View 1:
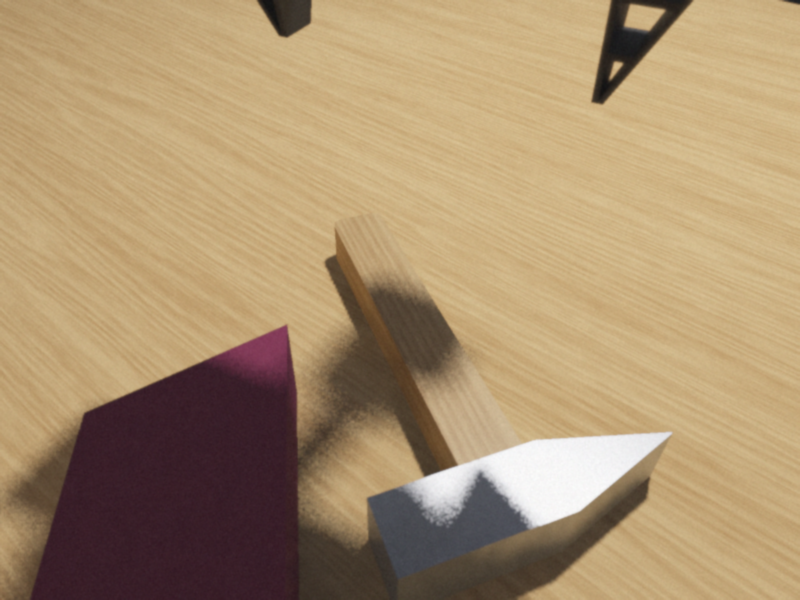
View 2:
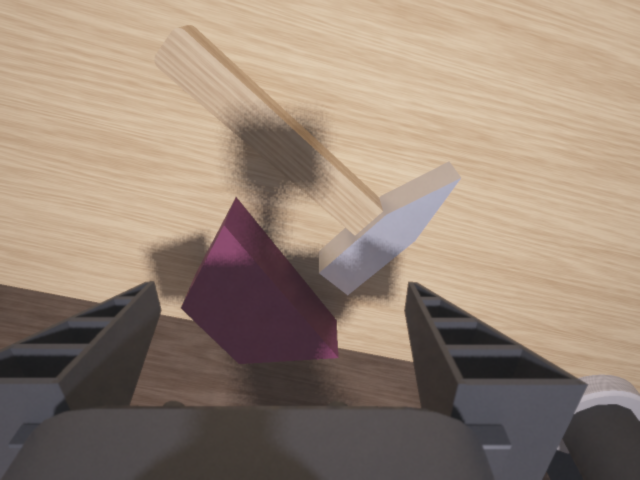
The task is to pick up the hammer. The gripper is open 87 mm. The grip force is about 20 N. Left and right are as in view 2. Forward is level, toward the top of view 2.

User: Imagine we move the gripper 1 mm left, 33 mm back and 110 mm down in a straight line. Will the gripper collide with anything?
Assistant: Yes.
